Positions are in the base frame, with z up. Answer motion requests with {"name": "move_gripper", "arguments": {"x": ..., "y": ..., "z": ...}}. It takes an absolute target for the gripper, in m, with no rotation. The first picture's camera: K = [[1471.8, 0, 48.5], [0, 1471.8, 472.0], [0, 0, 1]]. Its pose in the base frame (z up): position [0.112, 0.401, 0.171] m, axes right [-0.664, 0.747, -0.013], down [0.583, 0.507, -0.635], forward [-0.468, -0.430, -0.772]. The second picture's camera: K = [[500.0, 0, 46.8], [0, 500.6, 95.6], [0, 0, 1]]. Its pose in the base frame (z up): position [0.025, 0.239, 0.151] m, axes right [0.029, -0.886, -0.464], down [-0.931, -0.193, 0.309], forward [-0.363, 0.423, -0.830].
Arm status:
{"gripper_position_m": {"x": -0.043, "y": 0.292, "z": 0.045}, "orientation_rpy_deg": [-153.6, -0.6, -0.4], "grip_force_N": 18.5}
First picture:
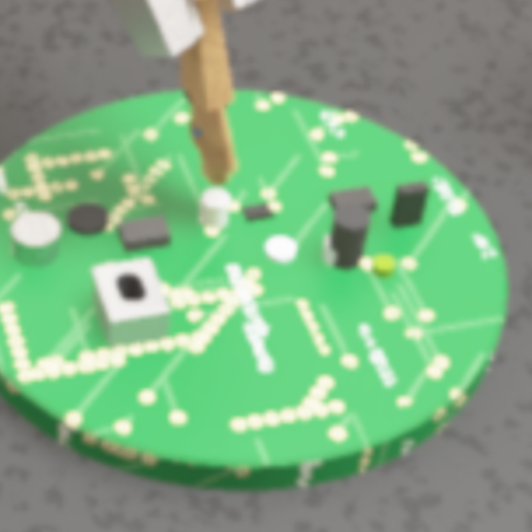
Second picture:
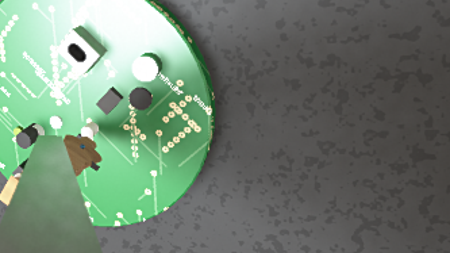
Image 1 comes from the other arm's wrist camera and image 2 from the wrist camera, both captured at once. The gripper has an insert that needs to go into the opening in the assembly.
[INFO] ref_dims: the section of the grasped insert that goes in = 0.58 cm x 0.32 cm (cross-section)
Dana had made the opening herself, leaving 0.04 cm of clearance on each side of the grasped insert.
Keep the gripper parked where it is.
{"name": "move_gripper", "arguments": {"x": -0.043, "y": 0.292, "z": 0.045}}
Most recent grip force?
18.5 N
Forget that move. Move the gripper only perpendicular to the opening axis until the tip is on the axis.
{"name": "move_gripper", "arguments": {"x": -0.014, "y": 0.298, "z": 0.045}}
